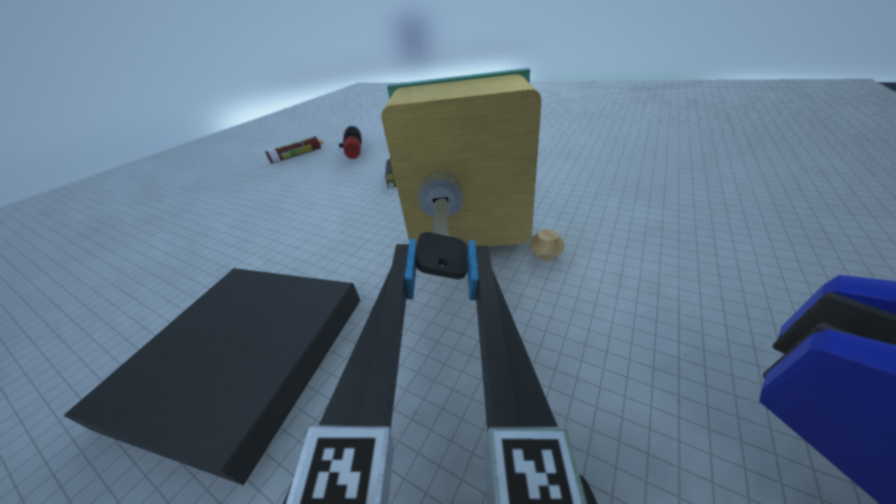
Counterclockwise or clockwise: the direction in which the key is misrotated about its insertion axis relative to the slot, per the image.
clockwise

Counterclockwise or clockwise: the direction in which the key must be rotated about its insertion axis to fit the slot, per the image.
counterclockwise

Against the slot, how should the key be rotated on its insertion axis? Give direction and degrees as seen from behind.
Anticlockwise 21.3°

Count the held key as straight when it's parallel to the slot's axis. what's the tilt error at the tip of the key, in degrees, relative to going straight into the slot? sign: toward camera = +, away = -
+3.7°

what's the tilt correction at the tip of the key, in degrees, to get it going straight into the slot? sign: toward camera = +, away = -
-3.7°

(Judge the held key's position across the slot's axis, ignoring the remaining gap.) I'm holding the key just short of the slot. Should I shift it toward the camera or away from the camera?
I should shift it away from the camera.

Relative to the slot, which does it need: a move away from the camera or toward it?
away

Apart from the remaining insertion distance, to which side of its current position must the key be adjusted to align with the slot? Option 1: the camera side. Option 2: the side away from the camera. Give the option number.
2

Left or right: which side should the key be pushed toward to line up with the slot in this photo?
left

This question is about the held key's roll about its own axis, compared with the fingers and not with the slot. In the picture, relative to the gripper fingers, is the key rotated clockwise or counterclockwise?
It's rotated clockwise.

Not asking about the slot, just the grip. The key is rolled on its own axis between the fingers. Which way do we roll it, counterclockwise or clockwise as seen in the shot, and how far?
Counterclockwise, 13.8°

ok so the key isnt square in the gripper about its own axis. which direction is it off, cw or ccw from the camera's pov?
cw
